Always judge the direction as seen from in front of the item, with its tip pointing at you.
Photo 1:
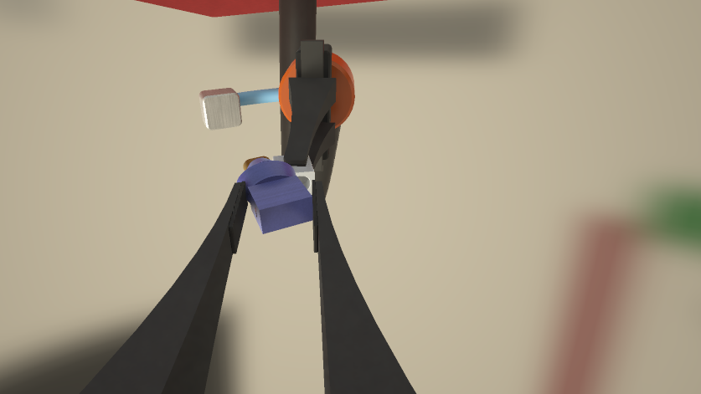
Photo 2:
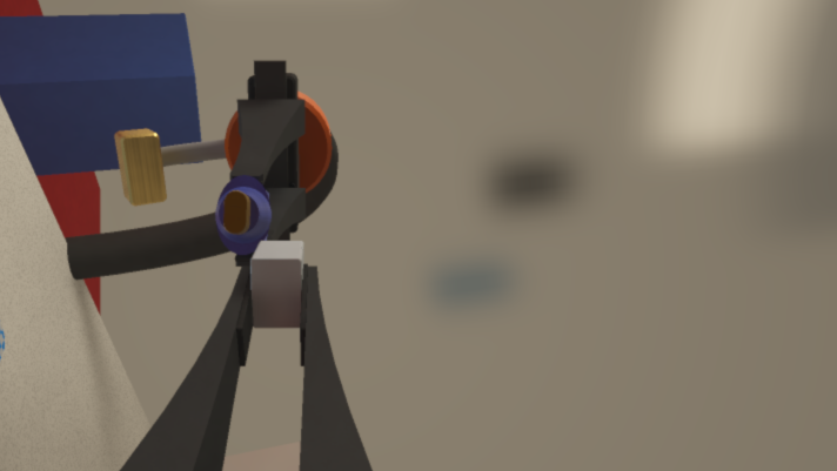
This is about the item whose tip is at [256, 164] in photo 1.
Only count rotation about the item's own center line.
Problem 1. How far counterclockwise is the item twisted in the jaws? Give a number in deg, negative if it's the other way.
-3
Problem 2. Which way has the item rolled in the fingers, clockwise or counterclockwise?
clockwise
